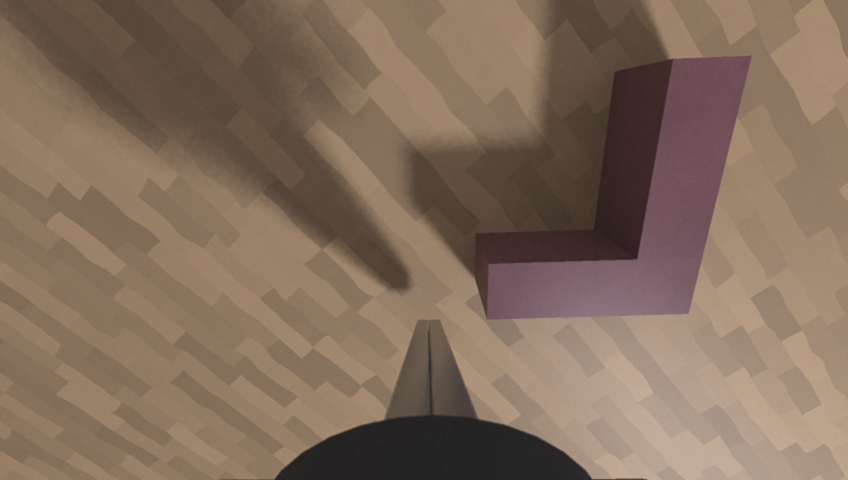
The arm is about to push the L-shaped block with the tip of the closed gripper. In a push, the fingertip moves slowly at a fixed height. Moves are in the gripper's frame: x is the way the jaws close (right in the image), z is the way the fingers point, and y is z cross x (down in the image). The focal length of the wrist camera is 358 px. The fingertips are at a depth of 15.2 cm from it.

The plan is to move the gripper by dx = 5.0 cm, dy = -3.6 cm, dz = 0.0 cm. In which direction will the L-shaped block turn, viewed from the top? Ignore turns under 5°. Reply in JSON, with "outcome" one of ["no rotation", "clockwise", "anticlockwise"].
{"outcome": "no rotation"}

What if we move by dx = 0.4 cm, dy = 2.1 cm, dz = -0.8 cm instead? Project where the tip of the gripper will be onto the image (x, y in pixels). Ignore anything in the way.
(437, 381)

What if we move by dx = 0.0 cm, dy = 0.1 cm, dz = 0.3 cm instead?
(428, 325)
